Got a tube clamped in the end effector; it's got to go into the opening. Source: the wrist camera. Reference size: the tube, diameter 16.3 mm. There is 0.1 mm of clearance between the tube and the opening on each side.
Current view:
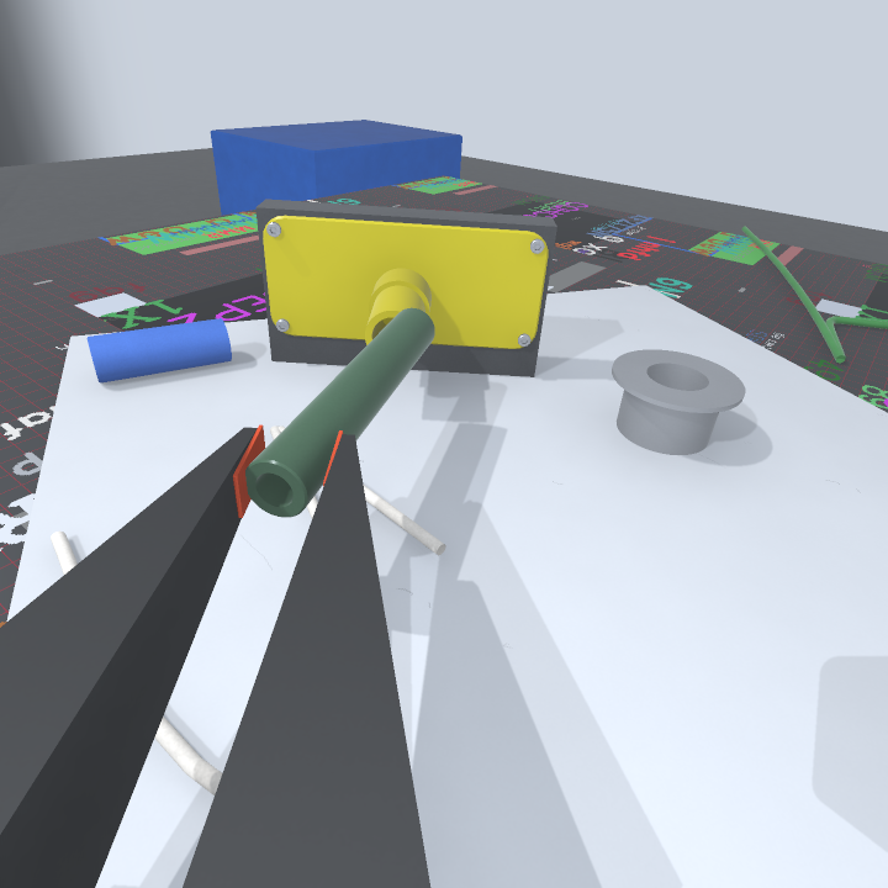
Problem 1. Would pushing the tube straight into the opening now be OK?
No. Tilt the tube's rear end 14.1° to the right, pivoting on its tip. Move the tube 7.1 mm to the left and 6.7 mm further from the camera. Then push it straight in.
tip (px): (414, 329)
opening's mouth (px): (393, 337)
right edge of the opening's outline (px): (414, 342)
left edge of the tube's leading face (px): (393, 322)
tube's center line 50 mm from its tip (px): (365, 385)
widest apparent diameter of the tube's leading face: 44 px
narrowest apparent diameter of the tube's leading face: 39 px
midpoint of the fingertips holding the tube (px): (302, 447)
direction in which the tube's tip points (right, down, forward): [0.26, -0.50, 0.82]
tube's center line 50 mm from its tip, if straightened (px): (404, 392)
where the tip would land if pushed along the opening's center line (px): (414, 325)
